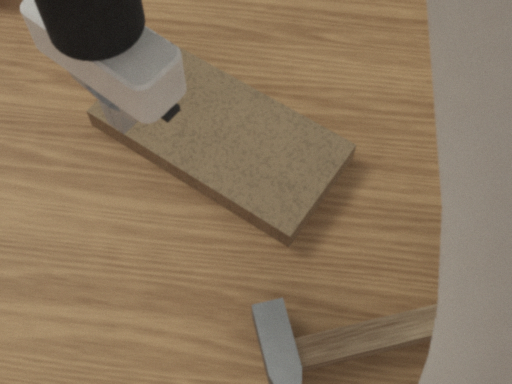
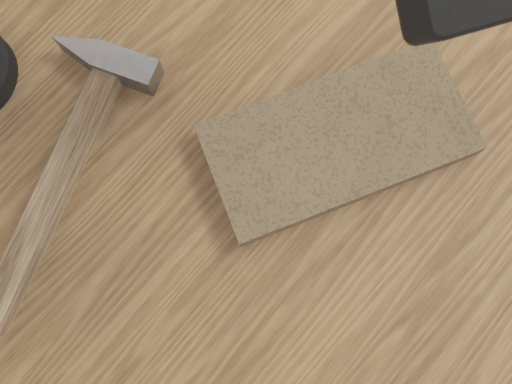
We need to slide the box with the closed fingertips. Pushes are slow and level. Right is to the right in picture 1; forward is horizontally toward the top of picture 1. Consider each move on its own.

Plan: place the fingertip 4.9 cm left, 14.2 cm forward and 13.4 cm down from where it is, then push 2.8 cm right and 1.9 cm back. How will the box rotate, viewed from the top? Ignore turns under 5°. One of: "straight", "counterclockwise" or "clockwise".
straight

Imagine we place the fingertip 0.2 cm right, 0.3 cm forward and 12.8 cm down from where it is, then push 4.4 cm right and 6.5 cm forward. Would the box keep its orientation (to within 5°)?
Yes

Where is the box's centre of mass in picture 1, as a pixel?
[220, 134]

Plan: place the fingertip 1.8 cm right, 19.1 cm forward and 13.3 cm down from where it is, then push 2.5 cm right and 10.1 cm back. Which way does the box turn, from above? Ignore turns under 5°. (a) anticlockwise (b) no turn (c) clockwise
a

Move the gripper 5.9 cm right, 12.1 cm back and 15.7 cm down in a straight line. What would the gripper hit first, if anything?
The table

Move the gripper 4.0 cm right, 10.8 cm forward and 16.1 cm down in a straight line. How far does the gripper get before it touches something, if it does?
About 14.8 cm

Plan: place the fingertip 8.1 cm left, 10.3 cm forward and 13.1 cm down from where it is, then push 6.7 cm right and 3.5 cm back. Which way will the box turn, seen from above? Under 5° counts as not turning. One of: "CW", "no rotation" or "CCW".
CCW

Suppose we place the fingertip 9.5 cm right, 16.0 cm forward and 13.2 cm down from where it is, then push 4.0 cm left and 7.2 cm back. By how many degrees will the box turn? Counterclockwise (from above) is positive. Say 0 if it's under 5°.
0

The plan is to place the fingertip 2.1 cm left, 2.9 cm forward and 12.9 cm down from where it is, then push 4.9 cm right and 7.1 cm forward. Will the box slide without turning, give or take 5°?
No.

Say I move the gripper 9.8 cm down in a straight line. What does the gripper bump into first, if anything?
Nothing

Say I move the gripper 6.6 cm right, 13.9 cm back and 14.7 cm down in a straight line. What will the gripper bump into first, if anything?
The table

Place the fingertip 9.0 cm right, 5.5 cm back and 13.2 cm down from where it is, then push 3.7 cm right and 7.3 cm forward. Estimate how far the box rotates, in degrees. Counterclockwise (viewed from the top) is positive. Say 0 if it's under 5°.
21
